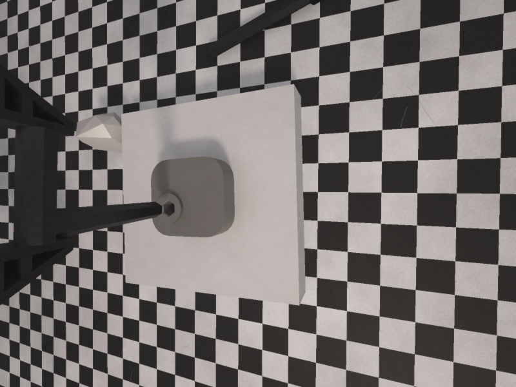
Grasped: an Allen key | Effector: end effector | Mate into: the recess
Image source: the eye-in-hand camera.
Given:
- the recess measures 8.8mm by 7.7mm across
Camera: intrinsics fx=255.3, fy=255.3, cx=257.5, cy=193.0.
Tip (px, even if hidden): [155, 209]
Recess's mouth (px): [168, 208]
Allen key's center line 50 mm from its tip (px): [93, 218]
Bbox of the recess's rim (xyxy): [162, 201, 173, 215]
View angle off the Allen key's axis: 23.8°
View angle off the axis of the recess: 39.9°
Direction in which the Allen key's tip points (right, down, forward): [0.03, 0.00, 1.00]
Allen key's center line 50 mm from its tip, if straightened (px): [54, 219]
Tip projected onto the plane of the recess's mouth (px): [168, 208]
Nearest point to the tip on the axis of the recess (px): [155, 209]
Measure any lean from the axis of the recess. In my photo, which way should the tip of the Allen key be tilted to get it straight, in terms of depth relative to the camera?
Toward the camera
